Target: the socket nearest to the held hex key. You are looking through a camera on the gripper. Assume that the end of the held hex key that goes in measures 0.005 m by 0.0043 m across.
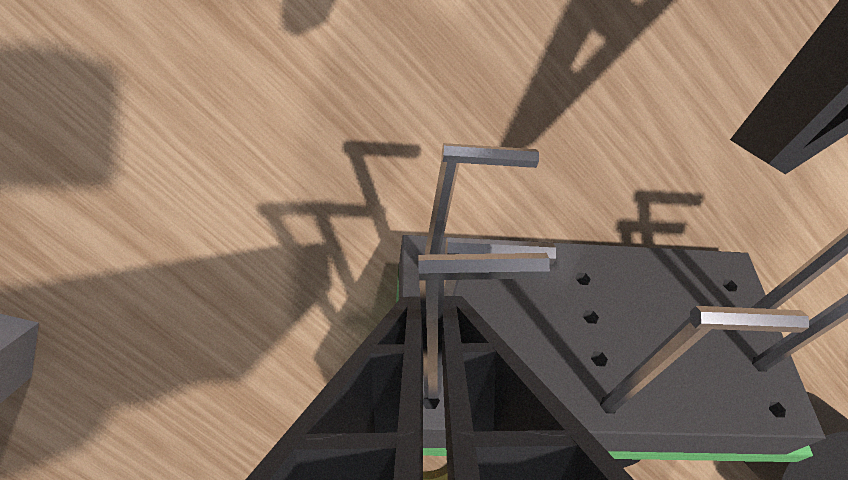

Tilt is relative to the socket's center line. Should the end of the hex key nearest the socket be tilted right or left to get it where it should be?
left

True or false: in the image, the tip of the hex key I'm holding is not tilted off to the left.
True
